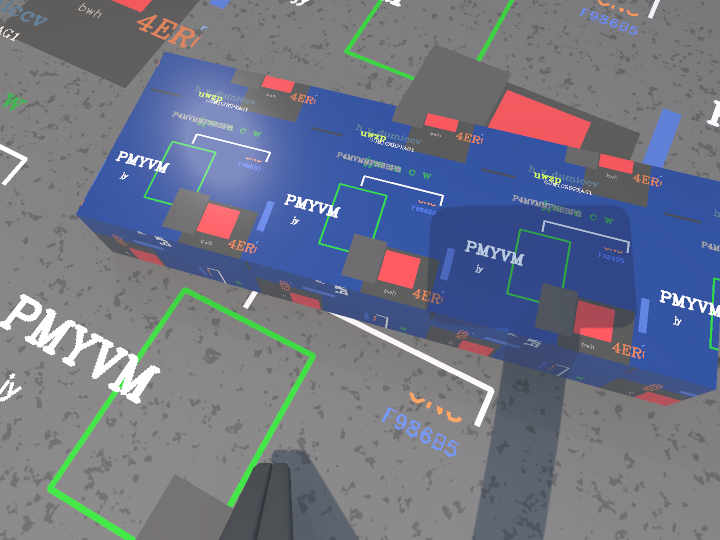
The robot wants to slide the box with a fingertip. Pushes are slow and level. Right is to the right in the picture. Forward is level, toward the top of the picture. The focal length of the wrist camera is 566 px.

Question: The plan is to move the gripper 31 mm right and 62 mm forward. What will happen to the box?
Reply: It slides along with almost no turn.

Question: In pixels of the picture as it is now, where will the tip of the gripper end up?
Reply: (390, 246)

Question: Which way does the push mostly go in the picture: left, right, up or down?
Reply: up

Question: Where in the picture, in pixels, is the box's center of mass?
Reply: (401, 219)

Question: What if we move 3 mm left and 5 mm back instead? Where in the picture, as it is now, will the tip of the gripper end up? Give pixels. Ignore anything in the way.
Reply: (260, 492)

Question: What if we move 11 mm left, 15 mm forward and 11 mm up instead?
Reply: (224, 401)
